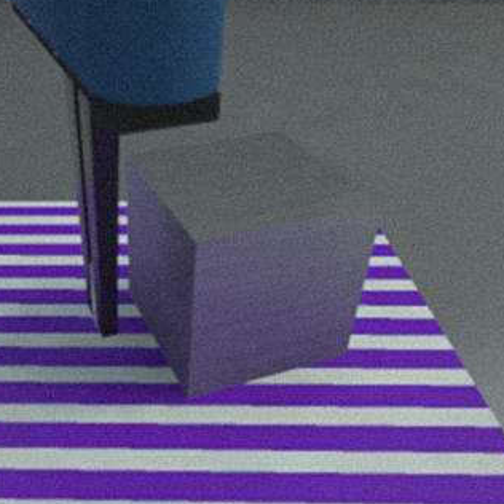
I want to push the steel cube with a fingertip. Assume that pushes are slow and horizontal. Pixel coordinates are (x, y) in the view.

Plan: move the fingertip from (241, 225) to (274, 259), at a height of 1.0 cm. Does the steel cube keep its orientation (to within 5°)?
No
